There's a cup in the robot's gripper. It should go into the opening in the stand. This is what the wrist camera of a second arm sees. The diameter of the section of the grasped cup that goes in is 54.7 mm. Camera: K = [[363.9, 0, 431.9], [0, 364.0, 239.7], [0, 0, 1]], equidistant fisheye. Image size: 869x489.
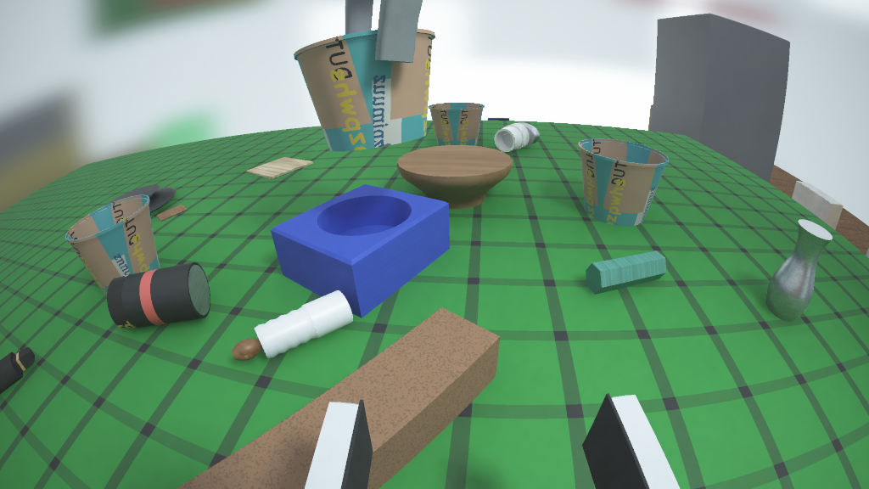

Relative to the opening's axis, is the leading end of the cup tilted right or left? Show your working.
Leading end at [377, 140]
50 mm back along its center line: [365, 53]
If it were straight, that would be at [370, 51]
The difference has a component of 5.3 px left
At about 1.86 px/mm, that's 5.3 / 1.86 = 2.8 mm
Its top leans asin(2.8 / 50) = 3° that way, so its leading end points right
Answer: right

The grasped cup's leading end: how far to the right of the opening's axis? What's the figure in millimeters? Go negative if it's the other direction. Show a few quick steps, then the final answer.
Leading end at [377, 140], opening at [364, 213]
Gap along the axis ≈ 43.7 mm
Pushed straight in, it lands at [384, 211]
Its miss has a component of 21.0 px right
Scale that way ≈ 1.65 px/mm
Offset = 21.0 / 1.65 = 12.7 mm
Answer: 12.7

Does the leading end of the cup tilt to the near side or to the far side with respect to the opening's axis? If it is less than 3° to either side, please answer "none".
near side

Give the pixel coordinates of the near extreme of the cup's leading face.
[379, 146]

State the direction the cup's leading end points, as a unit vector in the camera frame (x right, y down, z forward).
[0.11, 0.91, 0.40]

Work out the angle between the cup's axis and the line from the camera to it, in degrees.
83°

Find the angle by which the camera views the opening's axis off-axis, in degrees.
67°

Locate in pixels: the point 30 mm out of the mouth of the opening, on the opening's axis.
[358, 165]

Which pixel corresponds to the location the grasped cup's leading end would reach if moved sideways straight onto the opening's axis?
[355, 142]

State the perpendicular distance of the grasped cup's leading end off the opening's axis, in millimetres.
12.7 mm
